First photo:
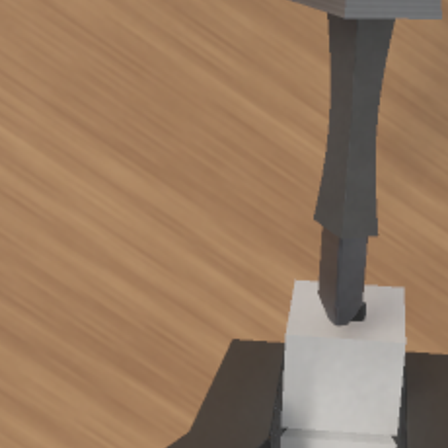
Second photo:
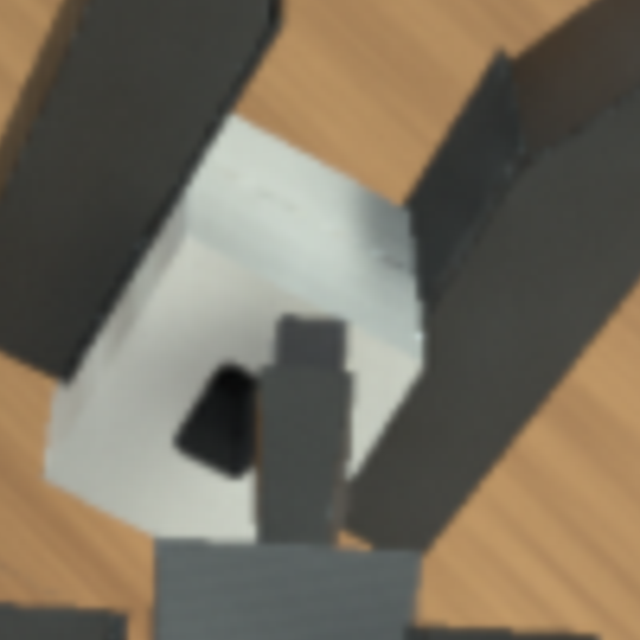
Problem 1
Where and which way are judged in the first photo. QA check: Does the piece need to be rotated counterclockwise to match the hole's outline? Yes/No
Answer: No
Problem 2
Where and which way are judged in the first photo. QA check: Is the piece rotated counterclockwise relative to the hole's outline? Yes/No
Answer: Yes
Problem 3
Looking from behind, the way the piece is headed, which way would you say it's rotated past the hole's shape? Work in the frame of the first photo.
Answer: Counterclockwise.
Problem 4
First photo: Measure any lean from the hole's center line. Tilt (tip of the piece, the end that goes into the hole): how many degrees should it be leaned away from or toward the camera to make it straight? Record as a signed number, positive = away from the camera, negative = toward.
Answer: 5°
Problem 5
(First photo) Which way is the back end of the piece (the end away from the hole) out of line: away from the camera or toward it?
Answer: Away from the camera
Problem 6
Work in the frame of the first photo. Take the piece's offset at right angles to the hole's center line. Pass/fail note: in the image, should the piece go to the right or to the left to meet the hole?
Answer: To the right
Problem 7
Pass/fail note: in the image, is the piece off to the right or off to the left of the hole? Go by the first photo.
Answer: Off to the left
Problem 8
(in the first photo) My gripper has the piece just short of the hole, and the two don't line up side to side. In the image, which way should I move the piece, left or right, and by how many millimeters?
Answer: Right, 1 mm
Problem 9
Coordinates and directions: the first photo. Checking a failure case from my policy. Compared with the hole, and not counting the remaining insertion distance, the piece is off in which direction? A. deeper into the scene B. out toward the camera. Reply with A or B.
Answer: B
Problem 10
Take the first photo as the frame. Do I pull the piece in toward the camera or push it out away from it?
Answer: Push it out away from the camera, 6 mm.
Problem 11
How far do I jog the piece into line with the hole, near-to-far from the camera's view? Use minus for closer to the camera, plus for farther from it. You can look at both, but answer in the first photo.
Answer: +6 mm
